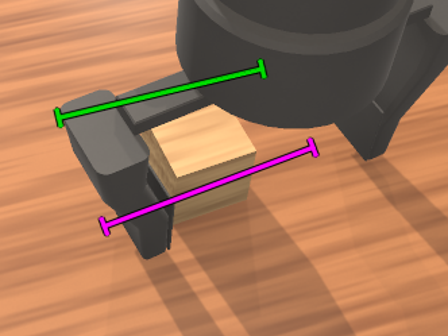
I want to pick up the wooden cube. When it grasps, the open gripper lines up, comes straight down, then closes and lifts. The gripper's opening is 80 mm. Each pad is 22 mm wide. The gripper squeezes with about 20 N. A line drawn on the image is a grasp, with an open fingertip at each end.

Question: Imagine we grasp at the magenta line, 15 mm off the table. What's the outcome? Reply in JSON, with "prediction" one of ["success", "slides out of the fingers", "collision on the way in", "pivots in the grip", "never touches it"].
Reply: {"prediction": "success"}
